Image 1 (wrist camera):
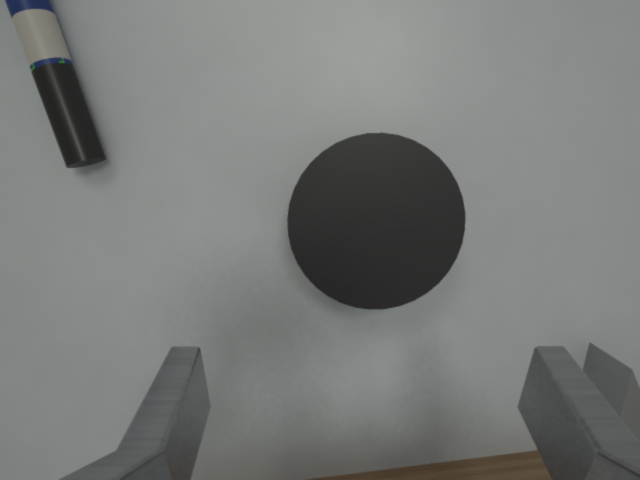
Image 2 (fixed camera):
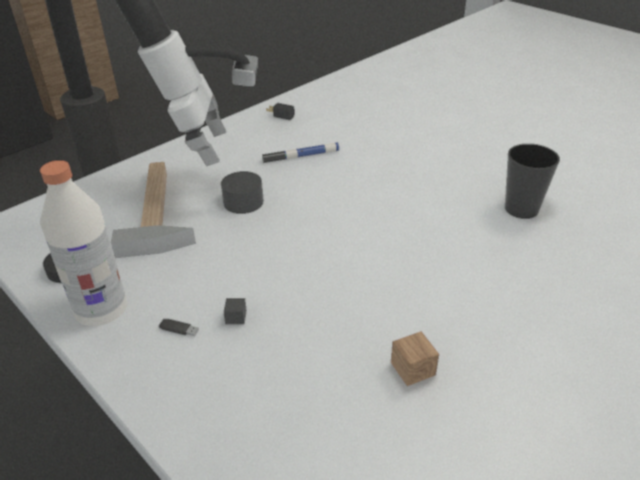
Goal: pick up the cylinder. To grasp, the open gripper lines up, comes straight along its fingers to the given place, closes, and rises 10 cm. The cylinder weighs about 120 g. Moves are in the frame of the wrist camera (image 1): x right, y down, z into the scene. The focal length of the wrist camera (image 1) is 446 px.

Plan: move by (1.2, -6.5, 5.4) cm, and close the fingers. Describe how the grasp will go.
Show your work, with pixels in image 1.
Open fingertips: (273, 162) and (490, 161)
Their height above the table: 3.3 cm
Way in: clear.
The fingers overlap it by 1.0 cm from their tips.
Width at the pads: 6.1 cm
Once gripped, the pads press on it about 20° from head-on.
Weight: about 120 g
Center of mass: (370, 218)
The pads can hold that.
Answer: It's held firmly, and lifts cleanly.

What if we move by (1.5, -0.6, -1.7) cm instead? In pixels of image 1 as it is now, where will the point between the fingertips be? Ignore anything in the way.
(443, 376)

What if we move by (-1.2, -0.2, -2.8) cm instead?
(315, 411)

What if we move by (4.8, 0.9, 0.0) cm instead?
(552, 415)

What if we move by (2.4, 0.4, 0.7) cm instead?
(449, 386)

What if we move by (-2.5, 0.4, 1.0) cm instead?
(272, 381)

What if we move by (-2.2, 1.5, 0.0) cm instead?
(279, 438)

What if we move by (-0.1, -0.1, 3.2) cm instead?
(352, 346)

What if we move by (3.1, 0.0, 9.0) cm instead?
(413, 317)
